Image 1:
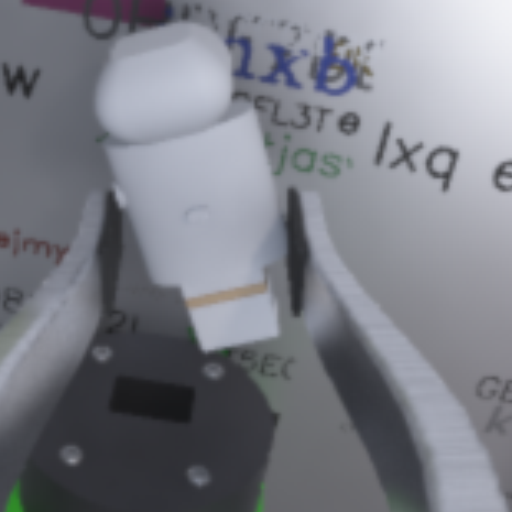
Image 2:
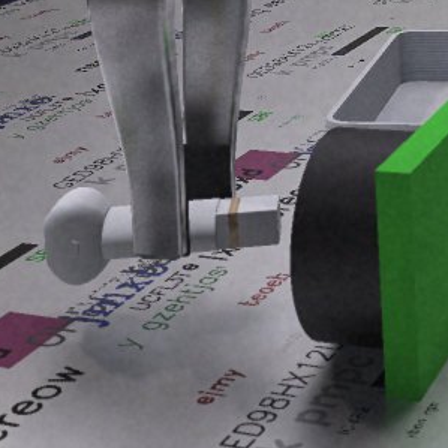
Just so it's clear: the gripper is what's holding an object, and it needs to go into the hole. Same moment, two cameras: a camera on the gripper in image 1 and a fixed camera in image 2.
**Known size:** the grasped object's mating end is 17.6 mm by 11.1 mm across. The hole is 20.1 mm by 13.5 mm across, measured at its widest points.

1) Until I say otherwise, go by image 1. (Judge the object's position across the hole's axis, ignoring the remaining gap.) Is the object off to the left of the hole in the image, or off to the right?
It's off to the right.
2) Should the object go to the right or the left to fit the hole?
It should go to the left.
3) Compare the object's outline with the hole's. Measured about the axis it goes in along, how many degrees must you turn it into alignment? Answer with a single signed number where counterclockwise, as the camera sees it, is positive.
-5 degrees
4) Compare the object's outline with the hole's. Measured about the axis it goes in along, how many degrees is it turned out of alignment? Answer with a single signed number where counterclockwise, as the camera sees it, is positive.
+5 degrees
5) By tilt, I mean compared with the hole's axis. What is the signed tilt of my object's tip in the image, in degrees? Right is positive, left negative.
22°
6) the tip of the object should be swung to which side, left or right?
left
